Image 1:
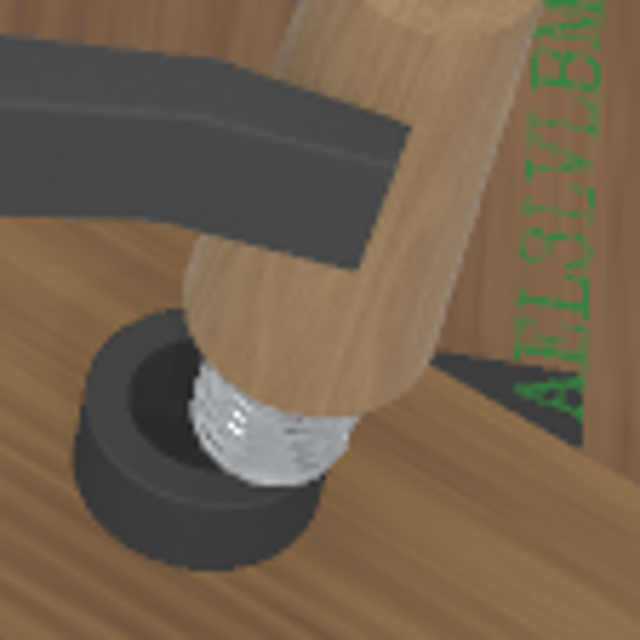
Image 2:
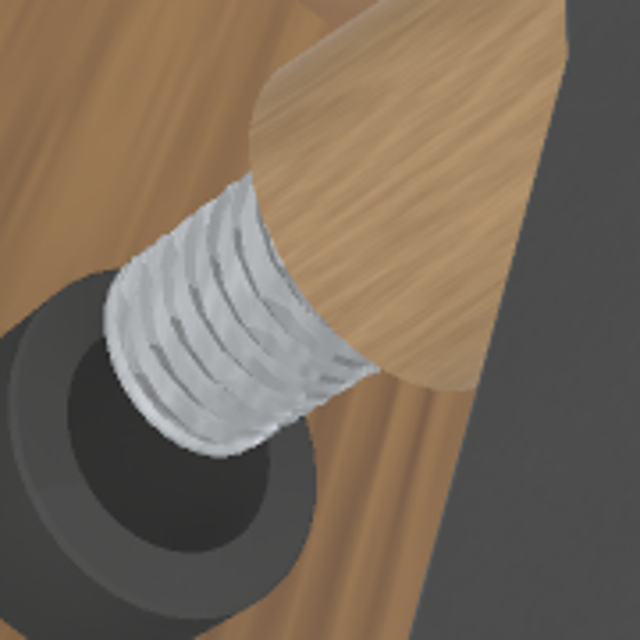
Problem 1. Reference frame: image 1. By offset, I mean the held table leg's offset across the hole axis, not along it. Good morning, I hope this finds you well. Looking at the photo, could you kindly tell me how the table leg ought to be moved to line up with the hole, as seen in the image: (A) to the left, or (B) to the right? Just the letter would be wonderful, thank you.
A

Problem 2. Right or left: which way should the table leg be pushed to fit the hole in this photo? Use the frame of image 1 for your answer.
It should be pushed to the left.

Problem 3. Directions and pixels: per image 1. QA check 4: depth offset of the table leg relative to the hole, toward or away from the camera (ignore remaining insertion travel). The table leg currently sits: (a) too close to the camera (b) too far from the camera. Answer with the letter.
a

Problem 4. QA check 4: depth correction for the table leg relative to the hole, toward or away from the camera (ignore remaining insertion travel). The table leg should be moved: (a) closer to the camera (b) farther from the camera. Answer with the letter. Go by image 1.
b

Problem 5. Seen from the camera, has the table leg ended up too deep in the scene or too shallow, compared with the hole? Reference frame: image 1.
Too shallow

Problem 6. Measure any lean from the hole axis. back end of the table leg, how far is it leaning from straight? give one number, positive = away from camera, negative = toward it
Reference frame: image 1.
-5.9°

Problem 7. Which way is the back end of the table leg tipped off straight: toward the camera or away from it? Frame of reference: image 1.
The back end is tipped toward the camera.

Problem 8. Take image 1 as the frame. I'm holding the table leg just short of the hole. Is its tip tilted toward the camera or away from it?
Away from the camera.

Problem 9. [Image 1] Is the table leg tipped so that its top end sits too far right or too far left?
right
